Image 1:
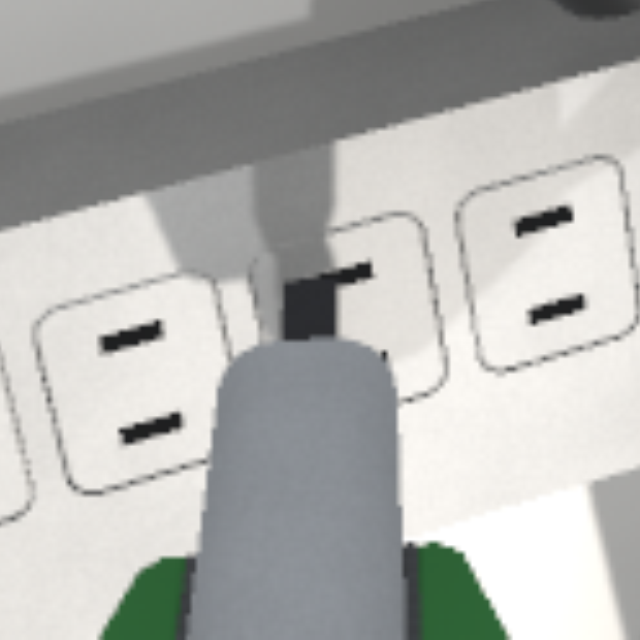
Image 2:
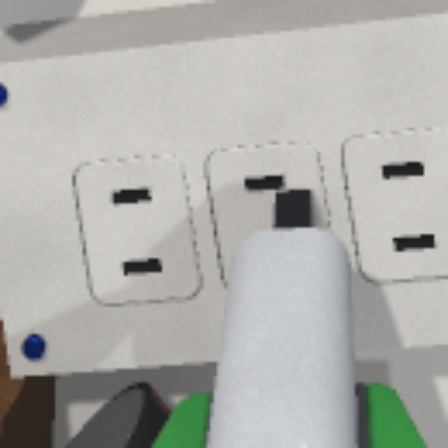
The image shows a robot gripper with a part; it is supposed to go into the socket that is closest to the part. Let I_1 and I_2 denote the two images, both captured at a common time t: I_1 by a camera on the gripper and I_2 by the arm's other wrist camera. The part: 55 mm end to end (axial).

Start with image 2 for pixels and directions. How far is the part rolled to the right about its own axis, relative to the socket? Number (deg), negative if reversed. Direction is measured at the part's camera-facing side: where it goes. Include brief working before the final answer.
Across its tip, its midline runs from (276, 227) to (312, 226)
Matched to the socket, that would run from (277, 230) to (312, 223)
So it's rolled about 8° to the right
Answer: 8
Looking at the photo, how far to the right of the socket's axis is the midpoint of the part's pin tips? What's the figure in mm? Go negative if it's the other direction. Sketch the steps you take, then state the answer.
Tip at (294, 226), socket at (270, 219)
Gap along the axis ≈ 1.2 mm
Pushed straight in, it lands at (296, 222)
Its miss has a component of 25.6 px to the right
Scale that way ≈ 5.71 px/mm
Offset = 25.6 / 5.71 = 4.5 mm
Answer: 4.5
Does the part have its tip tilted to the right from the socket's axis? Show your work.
Tip at (294, 226)
30 mm back along its center line: (288, 374)
If it were straight, that would be at (257, 356)
The difference has a component of 35.8 px to the right
At about 7.01 px/mm, that's 35.8 / 7.01 = 5.1 mm
Its tail end leans asin(5.1 / 30) = 10° that way, so its tip points to the left
Answer: No
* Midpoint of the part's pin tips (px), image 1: (313, 334)
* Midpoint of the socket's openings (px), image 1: (350, 322)
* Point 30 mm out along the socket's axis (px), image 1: (395, 562)
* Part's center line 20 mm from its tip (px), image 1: (307, 474)
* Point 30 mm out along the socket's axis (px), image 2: (227, 345)
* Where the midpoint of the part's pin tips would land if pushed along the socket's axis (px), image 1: (312, 326)
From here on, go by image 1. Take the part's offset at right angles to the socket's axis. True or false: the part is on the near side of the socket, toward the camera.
True
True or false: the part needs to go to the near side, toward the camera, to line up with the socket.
False
